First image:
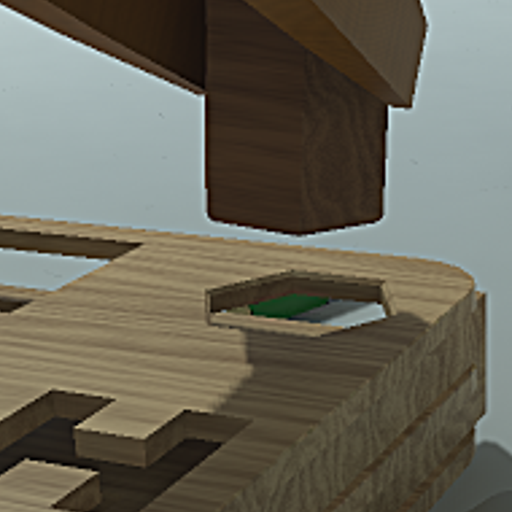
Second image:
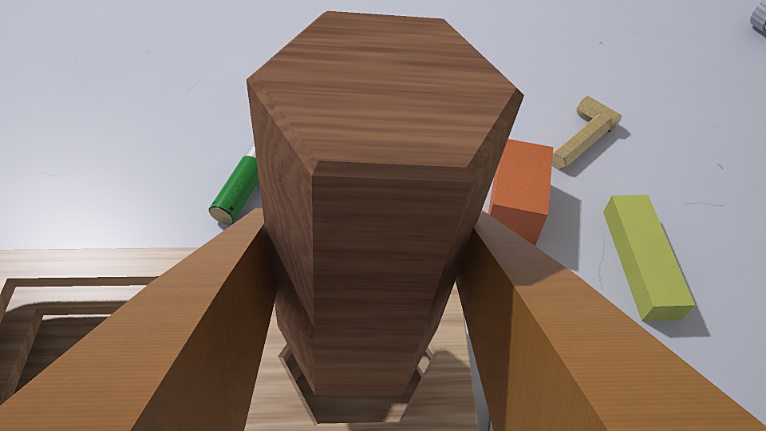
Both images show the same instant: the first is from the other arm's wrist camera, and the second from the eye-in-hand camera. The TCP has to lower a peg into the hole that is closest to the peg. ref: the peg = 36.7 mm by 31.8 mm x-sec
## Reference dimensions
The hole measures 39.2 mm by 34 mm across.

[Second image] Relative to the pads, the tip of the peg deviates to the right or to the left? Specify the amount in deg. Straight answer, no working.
left, 4°

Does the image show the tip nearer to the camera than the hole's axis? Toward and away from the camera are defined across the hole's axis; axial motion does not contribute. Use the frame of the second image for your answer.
yes

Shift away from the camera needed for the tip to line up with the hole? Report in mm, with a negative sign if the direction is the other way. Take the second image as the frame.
+2.0
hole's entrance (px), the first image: (299, 301)
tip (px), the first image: (292, 208)
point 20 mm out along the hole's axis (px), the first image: (295, 200)
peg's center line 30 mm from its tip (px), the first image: (296, 46)
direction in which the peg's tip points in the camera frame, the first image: [-0.05, 0.92, 0.39]
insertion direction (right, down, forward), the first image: [0.02, 0.93, 0.36]
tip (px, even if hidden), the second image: (358, 329)
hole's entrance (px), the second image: (358, 354)
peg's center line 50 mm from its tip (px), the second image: (375, 189)
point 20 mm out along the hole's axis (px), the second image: (356, 319)
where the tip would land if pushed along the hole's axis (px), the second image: (359, 362)
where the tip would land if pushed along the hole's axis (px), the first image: (296, 305)
